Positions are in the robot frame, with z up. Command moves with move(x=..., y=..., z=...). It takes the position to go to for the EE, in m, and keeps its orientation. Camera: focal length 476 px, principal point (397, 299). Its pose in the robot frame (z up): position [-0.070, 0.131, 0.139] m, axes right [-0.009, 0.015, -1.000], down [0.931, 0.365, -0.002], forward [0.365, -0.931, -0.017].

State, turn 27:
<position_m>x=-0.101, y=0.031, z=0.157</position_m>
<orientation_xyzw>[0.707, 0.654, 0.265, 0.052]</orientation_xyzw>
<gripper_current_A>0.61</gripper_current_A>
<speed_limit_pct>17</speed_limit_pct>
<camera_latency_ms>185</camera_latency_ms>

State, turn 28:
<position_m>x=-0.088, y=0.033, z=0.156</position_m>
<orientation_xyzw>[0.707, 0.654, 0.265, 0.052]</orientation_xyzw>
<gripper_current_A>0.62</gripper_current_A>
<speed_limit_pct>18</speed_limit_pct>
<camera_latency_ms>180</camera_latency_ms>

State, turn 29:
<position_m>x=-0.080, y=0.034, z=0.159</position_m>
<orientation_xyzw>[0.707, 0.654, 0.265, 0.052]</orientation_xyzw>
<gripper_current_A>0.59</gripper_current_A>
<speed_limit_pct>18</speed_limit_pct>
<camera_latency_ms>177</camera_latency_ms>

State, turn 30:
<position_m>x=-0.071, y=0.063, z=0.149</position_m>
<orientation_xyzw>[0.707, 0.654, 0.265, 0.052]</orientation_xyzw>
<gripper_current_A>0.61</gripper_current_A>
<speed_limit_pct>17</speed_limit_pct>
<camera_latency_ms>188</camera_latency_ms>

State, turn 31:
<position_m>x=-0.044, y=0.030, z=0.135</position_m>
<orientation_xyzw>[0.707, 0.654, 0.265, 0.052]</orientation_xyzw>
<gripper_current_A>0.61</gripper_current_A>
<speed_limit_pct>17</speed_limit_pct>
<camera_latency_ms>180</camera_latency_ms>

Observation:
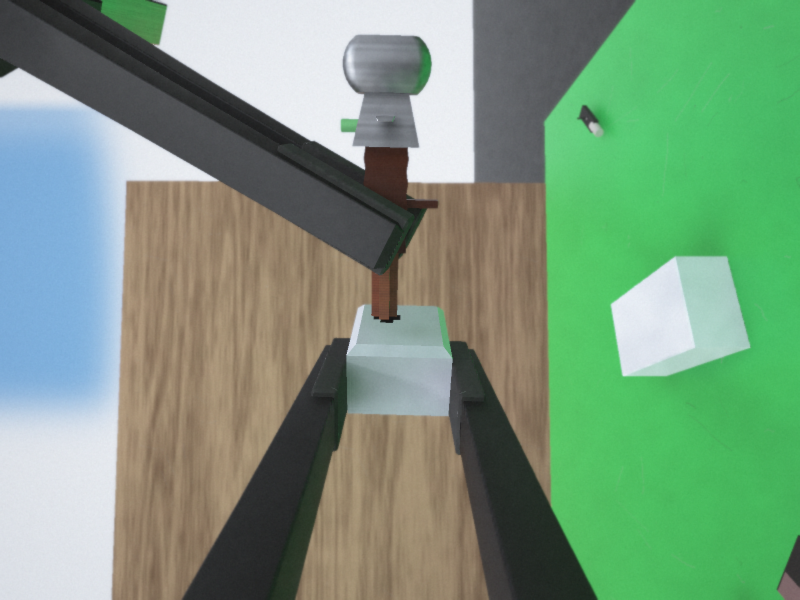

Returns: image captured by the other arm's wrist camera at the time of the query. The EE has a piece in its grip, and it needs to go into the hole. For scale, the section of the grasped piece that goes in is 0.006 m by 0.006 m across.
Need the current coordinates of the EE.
x=-0.044, y=0.030, z=0.135

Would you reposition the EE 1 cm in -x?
move(x=-0.054, y=0.030, z=0.135)

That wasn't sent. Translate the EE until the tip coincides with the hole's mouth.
move(x=-0.038, y=0.019, z=0.134)
